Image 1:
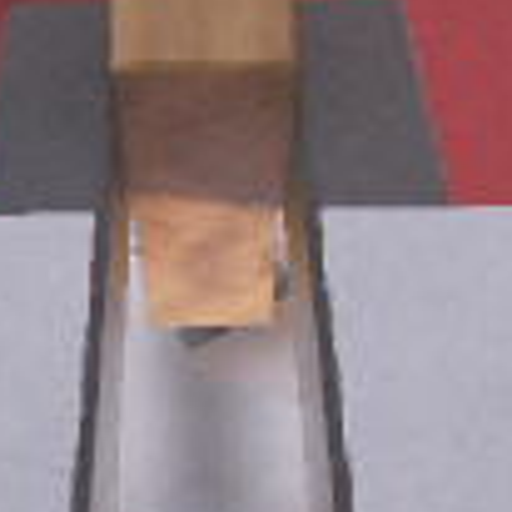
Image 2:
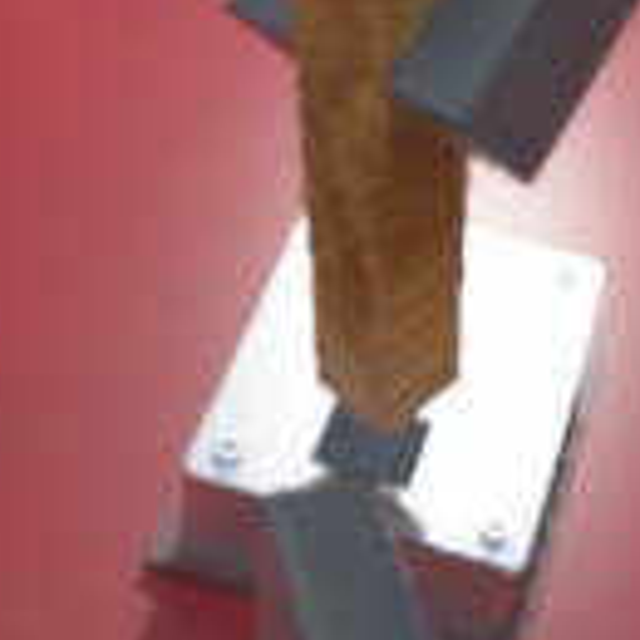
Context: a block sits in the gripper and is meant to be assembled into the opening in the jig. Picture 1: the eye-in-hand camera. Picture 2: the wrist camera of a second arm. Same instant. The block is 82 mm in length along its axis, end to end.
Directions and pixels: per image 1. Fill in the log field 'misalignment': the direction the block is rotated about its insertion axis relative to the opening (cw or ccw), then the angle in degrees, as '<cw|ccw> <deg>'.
cw 28

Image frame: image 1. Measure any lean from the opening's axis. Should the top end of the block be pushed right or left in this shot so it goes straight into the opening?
Left.

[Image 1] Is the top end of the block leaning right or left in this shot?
Right.

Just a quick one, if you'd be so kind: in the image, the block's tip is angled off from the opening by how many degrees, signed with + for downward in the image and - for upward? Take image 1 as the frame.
+6°

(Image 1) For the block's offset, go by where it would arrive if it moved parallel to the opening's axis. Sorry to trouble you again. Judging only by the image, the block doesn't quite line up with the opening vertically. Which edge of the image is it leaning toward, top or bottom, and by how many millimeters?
Bottom, 1.6 mm
